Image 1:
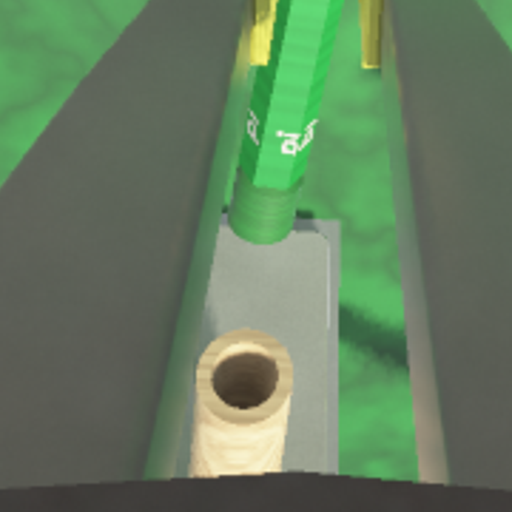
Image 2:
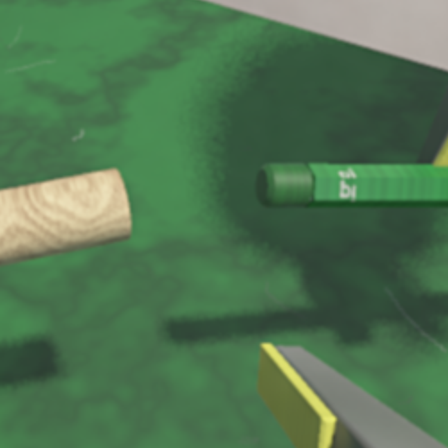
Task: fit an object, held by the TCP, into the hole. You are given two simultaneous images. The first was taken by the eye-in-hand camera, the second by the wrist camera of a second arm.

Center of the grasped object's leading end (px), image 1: x=258, y=225
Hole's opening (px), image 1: x=245, y=375
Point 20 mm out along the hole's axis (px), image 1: x=254, y=289
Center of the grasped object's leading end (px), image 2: x=261, y=186
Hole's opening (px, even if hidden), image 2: x=121, y=204
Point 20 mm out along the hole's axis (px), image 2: x=216, y=185
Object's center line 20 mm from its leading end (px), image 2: x=352, y=186
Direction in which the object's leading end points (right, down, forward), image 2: [-0.99, 0.01, -0.16]
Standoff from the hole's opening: 0.0299 m
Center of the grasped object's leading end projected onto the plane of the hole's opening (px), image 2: x=121, y=214
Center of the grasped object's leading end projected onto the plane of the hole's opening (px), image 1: x=244, y=357
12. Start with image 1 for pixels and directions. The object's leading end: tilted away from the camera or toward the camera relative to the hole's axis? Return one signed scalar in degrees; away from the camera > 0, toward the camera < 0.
-10
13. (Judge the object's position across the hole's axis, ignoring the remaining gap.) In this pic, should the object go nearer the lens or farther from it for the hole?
Nearer
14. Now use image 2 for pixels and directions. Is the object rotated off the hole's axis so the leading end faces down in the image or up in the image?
Up
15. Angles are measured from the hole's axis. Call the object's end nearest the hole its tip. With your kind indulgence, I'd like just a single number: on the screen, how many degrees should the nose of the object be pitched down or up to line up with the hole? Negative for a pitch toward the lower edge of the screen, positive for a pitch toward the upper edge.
-11°
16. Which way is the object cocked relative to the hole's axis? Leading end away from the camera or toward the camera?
Toward
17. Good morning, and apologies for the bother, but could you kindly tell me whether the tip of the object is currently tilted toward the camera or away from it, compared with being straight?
Toward
